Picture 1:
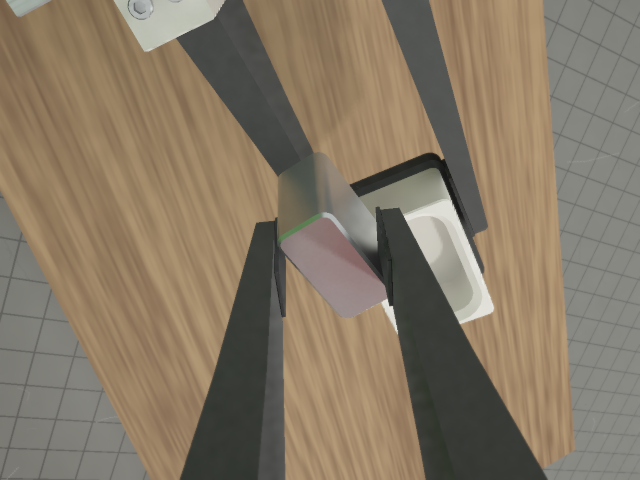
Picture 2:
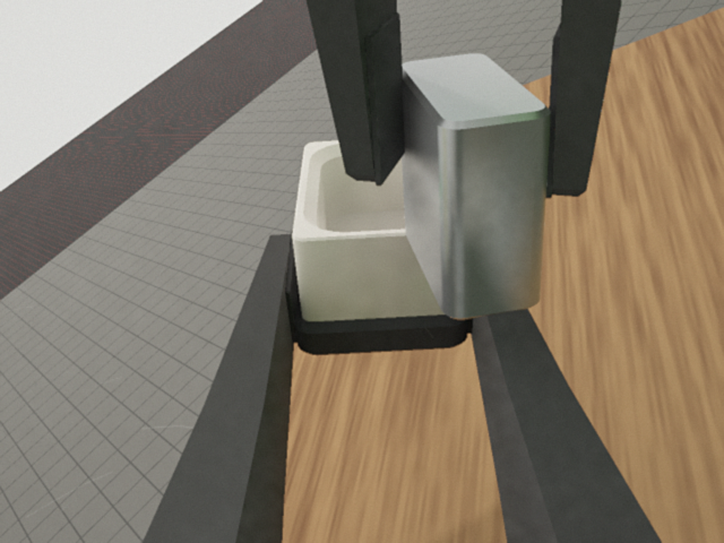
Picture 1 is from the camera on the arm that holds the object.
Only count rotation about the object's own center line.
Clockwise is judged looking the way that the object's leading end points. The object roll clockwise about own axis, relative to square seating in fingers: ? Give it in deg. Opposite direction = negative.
-28.5

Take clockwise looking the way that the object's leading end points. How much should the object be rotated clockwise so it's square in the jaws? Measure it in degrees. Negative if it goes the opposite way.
+28.5

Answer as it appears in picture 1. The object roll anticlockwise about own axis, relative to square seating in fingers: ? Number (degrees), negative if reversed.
+28.5
